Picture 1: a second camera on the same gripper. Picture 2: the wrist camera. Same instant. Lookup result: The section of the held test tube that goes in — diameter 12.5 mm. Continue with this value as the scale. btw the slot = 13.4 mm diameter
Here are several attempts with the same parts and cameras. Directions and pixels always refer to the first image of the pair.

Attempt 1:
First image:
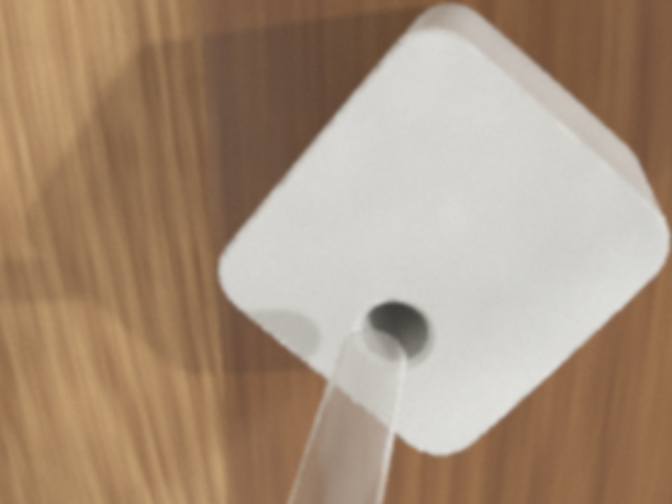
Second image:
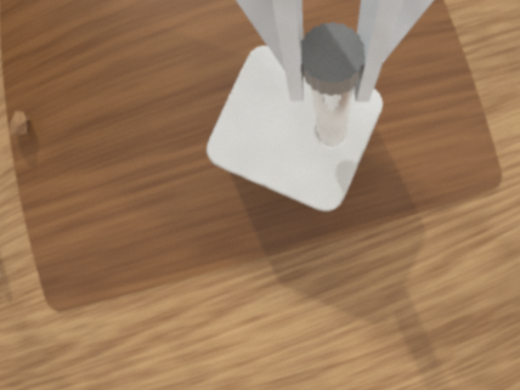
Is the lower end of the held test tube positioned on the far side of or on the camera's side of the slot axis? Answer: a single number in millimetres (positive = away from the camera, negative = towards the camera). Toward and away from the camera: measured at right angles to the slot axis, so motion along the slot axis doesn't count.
-0.1
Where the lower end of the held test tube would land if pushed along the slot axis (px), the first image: [381, 330]
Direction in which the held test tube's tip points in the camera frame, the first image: [0.16, -0.30, 0.94]

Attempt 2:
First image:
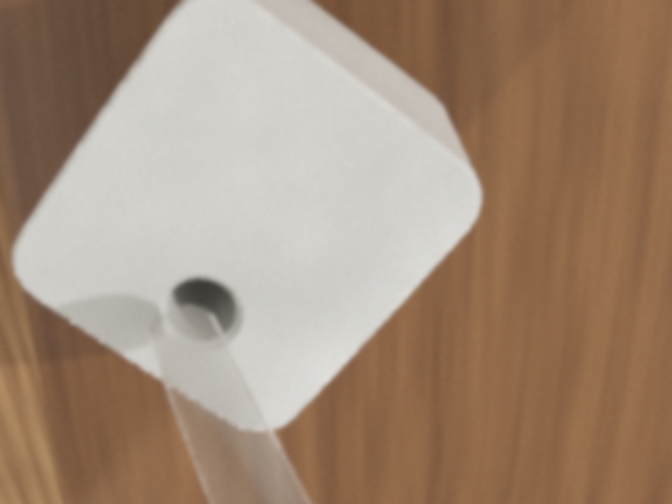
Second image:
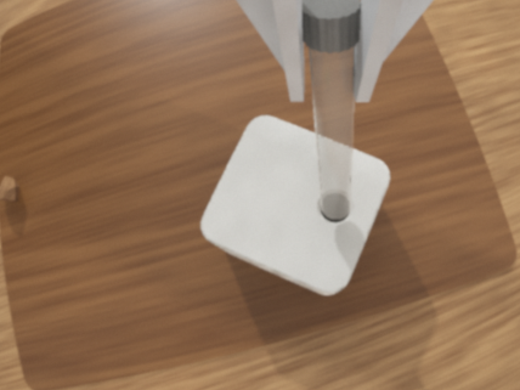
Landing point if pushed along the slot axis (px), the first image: [188, 310]
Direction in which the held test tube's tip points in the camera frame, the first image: [-0.36, -0.39, 0.85]
